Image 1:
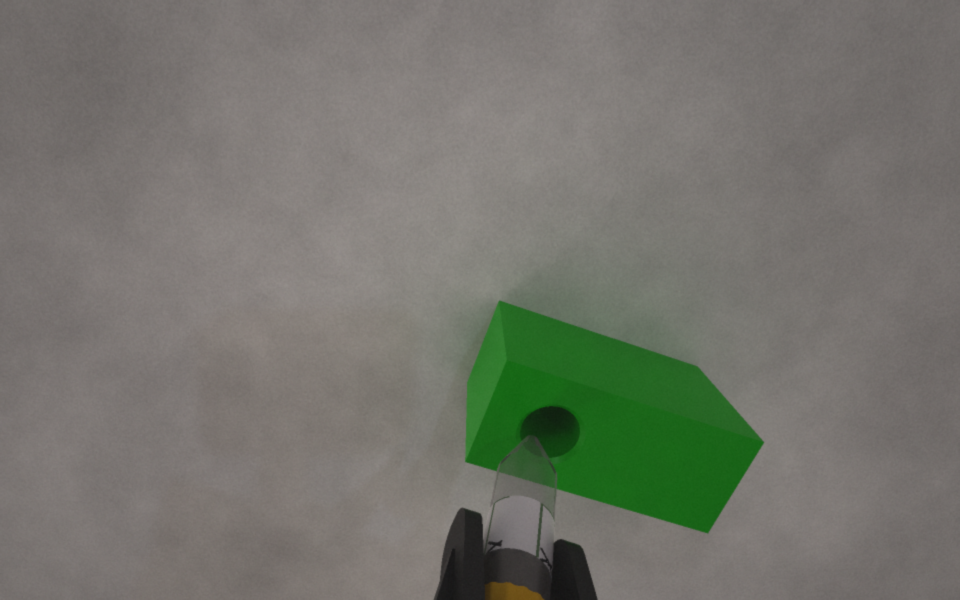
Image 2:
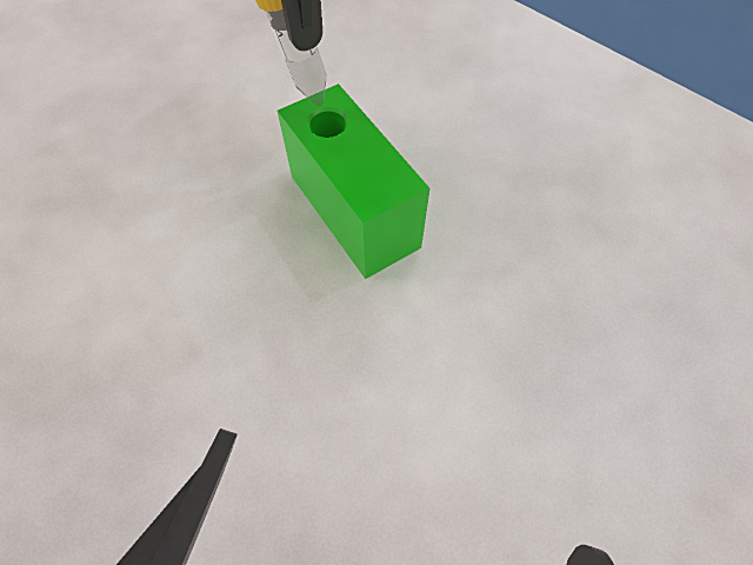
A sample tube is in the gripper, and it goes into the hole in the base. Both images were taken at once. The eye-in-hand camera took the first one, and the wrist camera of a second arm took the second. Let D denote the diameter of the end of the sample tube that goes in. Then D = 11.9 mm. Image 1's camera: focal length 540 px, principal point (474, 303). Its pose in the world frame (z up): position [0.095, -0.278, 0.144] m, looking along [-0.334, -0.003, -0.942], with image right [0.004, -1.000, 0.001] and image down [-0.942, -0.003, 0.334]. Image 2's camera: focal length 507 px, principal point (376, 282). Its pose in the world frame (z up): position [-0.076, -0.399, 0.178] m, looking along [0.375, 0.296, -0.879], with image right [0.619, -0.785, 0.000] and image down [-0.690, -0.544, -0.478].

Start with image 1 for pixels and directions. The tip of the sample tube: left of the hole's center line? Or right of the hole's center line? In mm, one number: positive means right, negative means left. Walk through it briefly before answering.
Tip at (531, 440), hole at (550, 435)
Gap along the axis ≈ 4.8 mm
Pushed straight in, it lands at (529, 428)
Its miss has a component of 19.5 px left
Scale that way ≈ 4.45 px/mm
Offset = 19.5 / 4.45 = 4.4 mm
Final answer: -4.4

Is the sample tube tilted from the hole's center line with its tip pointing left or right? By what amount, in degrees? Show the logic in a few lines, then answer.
Tip at (531, 440)
30 mm back along its center line: (516, 556)
If it were straight, that would be at (549, 546)
The difference has a component of 35.4 px left
At about 6.05 px/mm, that's 35.4 / 6.05 = 5.9 mm
Its tail end leans asin(5.9 / 30) = 11° that way, so its tip points right
Final answer: Right, 11°

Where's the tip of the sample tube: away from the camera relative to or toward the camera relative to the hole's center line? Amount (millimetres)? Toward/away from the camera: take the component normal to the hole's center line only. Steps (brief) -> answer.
Image 1: tip at (531, 440), hole at (550, 435)
Image 2: tip at (319, 103), hole at (327, 122)
Let g be the gap along the axis, d the offset away from image 1's camera, and s the offset to the right in image 1
s ≈ -4.4 mm
In image 1 it looks 0.3 mm out along the axis: 0.56 g + 0.83 d + 0.03 s = 0.3
In image 2 it looks 6.7 mm out along the axis: 0.72 g - 0.58 d - 0.38 s = 6.7
Solving: g = 4.8 mm, d = -2.7 mm
Final answer: Toward, 2.7 mm

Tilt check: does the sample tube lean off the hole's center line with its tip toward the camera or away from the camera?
Toward
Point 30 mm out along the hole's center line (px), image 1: (573, 532)
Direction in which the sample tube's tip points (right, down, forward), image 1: [0.18, -0.41, 0.89]
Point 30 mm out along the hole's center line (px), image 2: (319, 52)
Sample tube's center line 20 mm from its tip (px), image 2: (302, 56)
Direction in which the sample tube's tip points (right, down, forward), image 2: [0.20, 0.50, 0.84]
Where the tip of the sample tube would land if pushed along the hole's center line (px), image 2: (320, 113)

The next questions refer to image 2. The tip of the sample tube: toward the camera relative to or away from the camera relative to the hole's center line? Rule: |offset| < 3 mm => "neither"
Away
